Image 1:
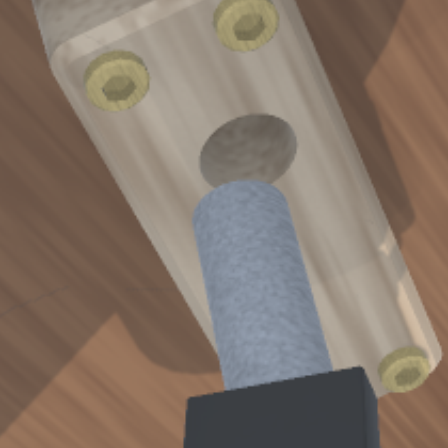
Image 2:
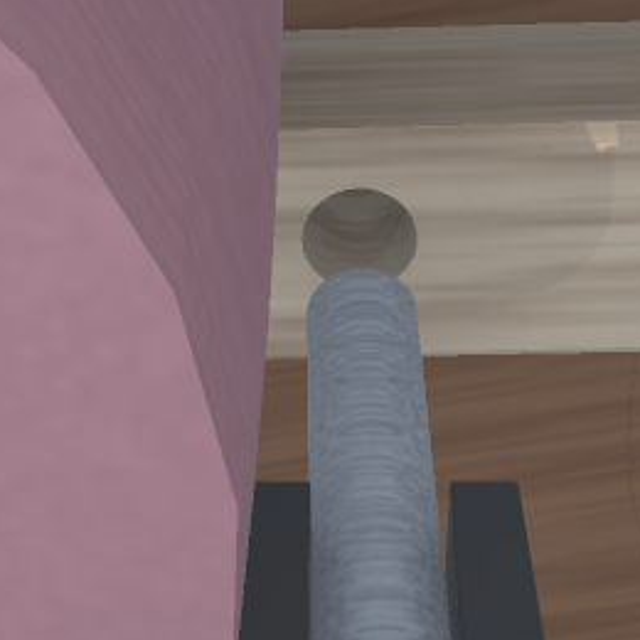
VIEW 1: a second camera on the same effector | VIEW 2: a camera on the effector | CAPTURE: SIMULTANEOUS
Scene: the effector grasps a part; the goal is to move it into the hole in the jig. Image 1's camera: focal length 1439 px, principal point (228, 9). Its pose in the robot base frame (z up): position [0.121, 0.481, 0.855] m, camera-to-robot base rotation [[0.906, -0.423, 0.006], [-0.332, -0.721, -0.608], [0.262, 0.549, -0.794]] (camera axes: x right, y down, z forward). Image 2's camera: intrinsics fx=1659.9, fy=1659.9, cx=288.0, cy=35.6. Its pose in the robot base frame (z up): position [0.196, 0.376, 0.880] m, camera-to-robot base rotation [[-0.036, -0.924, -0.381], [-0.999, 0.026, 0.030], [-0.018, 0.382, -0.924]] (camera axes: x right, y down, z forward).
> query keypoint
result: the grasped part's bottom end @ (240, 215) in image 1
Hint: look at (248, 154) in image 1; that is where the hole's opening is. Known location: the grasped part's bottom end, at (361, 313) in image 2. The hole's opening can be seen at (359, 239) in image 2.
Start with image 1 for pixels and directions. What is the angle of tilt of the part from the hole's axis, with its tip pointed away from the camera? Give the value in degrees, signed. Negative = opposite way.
-1
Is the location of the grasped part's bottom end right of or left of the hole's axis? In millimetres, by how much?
Left, 3.3 mm
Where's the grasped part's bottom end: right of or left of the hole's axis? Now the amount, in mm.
Left, 3.3 mm
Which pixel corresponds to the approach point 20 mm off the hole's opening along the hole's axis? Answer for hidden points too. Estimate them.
(304, 284)
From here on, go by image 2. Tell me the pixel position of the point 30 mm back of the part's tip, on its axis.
(376, 561)
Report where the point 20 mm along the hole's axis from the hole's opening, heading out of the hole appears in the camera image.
(364, 357)
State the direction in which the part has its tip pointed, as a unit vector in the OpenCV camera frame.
[0.00, -0.48, 0.88]
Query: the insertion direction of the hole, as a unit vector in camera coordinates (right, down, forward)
[0.02, -0.38, 0.92]
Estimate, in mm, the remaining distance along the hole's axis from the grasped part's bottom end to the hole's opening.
7.9 mm
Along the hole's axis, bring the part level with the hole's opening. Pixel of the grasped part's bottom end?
(359, 269)
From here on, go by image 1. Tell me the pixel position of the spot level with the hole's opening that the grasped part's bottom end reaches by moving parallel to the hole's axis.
(220, 167)
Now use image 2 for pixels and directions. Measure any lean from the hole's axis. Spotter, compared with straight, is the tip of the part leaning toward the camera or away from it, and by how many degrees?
Toward the camera, 6°
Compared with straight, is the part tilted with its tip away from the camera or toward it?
It's tilted with its tip toward the camera.
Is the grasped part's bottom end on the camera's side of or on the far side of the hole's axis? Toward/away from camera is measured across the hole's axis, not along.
Far side
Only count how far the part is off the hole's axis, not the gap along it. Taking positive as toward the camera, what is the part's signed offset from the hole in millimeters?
-3.3 mm
